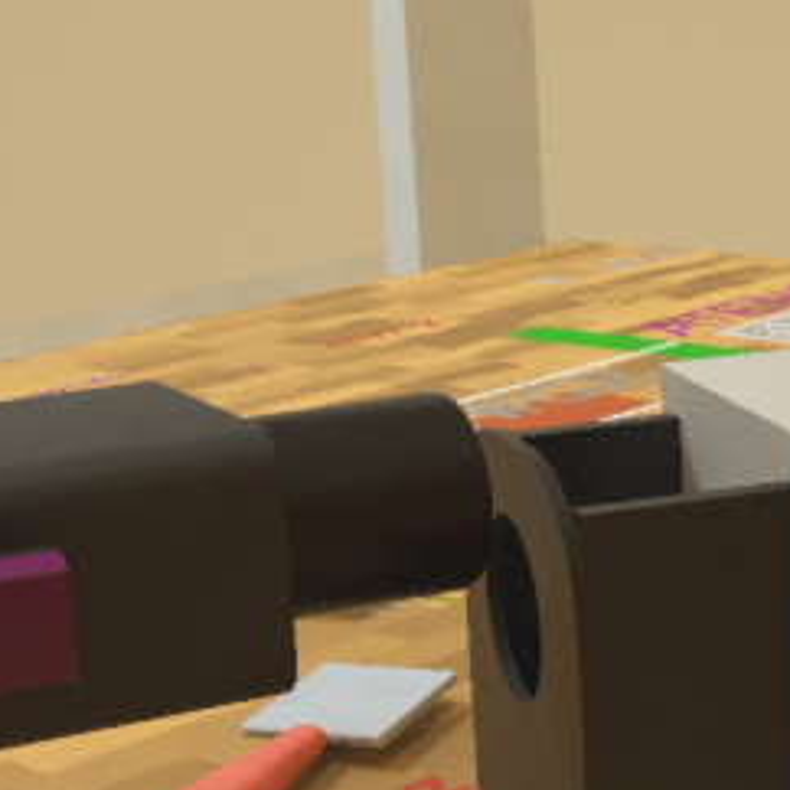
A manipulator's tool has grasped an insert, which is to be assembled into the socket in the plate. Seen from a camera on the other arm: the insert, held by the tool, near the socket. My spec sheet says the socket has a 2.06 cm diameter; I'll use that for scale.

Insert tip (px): [452, 489]
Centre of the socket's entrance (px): [512, 608]
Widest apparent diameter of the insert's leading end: 191 px
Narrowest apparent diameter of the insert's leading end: 73 px
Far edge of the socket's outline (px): [488, 609]
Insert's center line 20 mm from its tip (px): [264, 520]
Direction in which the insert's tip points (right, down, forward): [0.88, -0.15, 0.44]
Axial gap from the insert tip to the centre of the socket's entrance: 8 mm
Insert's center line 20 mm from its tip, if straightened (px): [256, 513]
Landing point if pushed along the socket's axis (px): [526, 480]
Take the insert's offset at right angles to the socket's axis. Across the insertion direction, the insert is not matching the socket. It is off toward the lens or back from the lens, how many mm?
Toward the lens, 12 mm.
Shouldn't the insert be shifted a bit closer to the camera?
No
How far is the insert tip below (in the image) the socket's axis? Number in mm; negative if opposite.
-13
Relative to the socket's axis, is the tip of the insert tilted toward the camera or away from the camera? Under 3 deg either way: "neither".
Away
